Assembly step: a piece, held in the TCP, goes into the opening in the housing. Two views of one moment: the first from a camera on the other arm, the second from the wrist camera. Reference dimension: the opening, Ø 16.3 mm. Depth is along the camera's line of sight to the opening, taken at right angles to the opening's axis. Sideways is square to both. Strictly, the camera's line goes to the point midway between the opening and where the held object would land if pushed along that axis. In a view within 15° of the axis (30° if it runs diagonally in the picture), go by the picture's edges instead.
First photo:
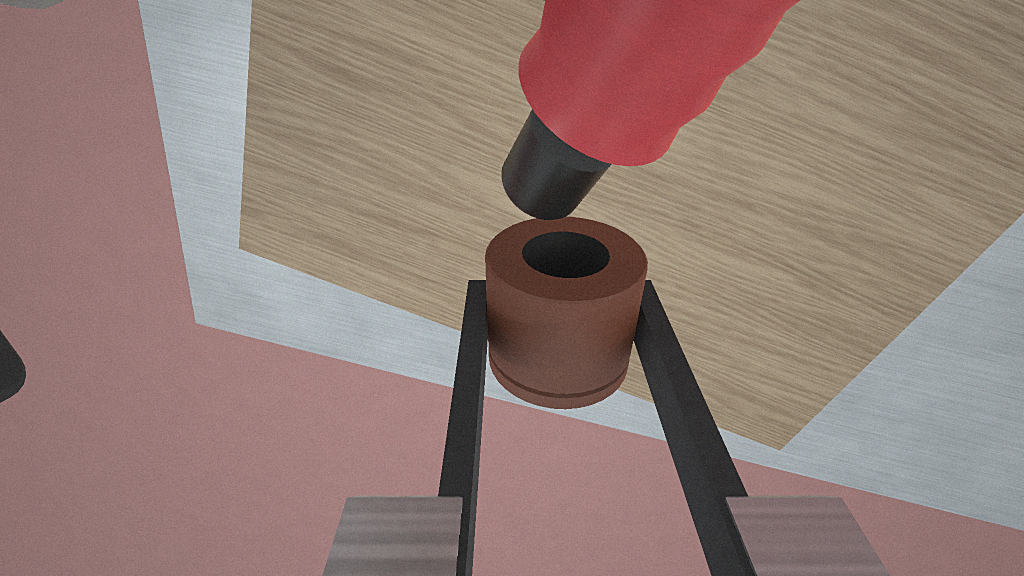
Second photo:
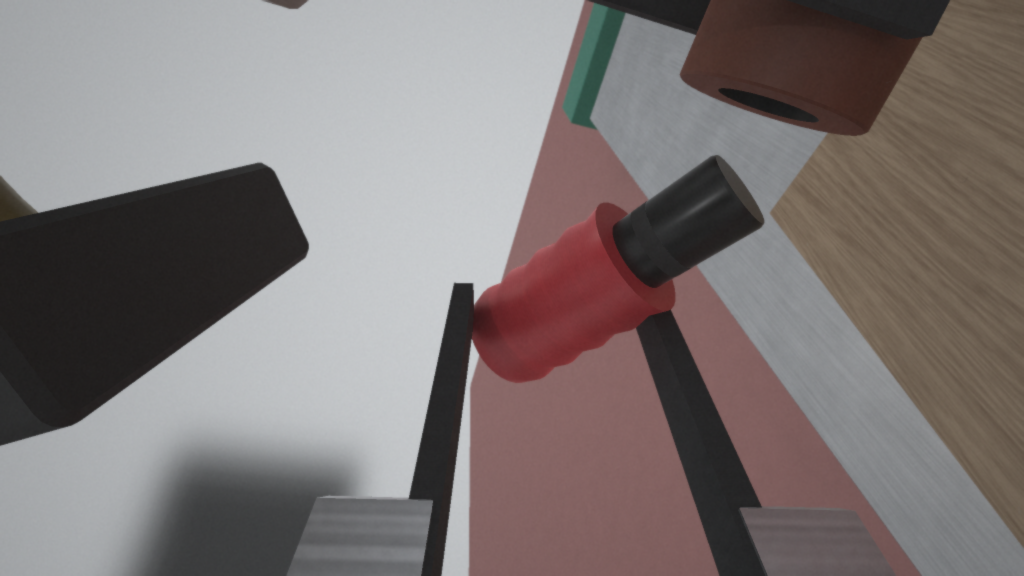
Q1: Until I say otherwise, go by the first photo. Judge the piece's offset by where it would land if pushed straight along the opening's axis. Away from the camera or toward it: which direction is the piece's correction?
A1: Away from the camera.
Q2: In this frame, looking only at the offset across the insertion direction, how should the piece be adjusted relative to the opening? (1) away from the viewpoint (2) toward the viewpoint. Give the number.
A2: 1
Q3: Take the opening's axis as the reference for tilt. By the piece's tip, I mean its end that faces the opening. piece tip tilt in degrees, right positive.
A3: -23
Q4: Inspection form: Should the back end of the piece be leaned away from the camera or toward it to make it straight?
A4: The back end should be leaned 25° away from the camera.
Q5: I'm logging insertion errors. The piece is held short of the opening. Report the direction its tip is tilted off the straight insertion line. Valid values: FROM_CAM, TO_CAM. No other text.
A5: FROM_CAM
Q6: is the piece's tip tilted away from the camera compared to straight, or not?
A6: yes
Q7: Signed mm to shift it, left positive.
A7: -5.3 mm
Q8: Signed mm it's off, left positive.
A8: 5.3 mm
